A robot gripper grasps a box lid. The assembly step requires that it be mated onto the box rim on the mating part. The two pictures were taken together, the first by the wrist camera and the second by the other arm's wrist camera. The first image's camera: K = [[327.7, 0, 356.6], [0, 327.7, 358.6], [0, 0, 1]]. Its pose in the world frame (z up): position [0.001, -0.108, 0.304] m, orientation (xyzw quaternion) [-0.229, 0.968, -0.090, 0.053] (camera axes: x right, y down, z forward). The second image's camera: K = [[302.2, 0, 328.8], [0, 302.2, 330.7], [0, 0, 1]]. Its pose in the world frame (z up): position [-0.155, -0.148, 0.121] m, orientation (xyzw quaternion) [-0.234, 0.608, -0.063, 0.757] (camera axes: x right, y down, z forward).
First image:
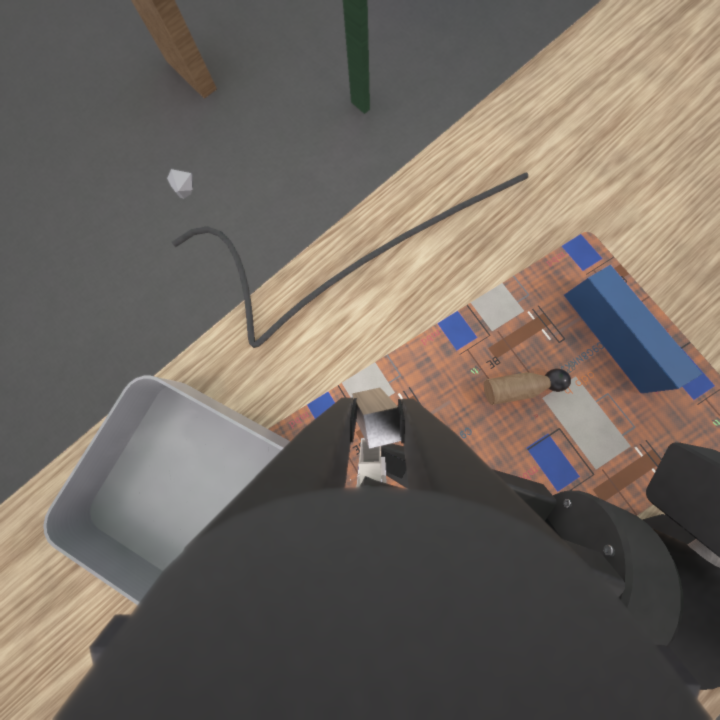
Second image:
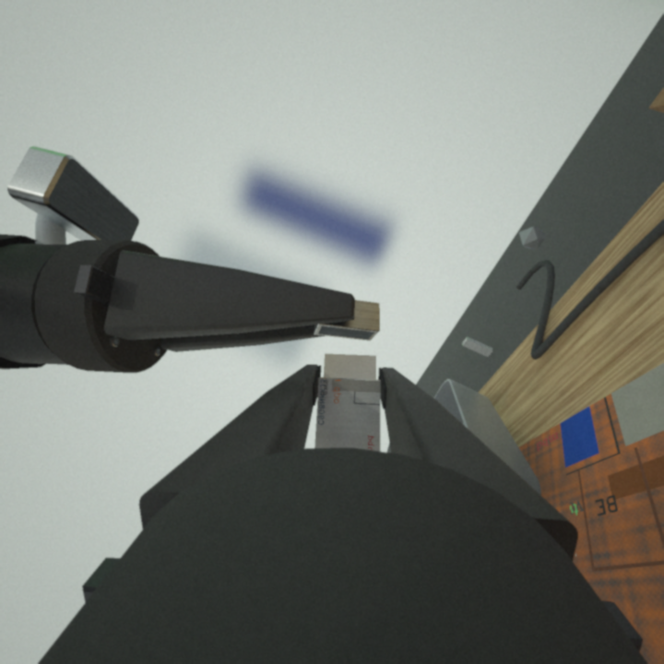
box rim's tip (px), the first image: (370, 449)
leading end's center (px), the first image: (377, 430)
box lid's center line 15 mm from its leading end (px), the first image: (373, 402)
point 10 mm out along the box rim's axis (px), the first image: (368, 431)
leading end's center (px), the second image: (346, 333)
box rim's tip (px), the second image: (350, 356)
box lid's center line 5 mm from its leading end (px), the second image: (346, 324)
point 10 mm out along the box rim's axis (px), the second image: (350, 338)
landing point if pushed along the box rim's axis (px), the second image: (345, 354)
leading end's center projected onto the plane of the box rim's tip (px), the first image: (379, 451)
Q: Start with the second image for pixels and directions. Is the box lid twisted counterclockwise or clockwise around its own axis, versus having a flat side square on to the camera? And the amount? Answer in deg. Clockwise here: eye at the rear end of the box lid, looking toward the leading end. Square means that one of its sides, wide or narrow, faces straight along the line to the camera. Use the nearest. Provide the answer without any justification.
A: counterclockwise, 13°
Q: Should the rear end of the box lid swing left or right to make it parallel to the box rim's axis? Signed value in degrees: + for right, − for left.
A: 0
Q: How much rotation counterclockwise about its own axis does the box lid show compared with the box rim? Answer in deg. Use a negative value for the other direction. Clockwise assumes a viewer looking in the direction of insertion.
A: 14
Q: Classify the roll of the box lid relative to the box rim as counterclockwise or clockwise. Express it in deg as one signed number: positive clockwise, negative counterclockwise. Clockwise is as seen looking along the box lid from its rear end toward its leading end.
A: -14
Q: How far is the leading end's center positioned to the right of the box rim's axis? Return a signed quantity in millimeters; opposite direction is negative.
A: -2.6
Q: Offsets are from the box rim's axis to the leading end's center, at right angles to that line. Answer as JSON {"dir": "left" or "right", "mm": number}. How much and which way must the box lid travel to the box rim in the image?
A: {"dir": "right", "mm": 2.6}
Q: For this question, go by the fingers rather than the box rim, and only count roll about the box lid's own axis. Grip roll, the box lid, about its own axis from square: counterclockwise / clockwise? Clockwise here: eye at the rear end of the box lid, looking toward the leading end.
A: counterclockwise
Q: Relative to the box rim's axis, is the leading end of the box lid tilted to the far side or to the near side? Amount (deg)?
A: near side, 5°
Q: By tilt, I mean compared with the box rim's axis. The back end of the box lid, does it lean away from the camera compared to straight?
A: Yes
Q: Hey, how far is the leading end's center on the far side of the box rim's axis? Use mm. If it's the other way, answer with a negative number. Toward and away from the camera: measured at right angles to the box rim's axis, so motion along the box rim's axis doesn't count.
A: -4.7
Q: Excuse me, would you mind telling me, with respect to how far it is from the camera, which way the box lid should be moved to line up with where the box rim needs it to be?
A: Farther from the camera
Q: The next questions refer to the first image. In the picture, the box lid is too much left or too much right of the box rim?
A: Too much right
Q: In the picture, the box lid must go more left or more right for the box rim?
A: More left
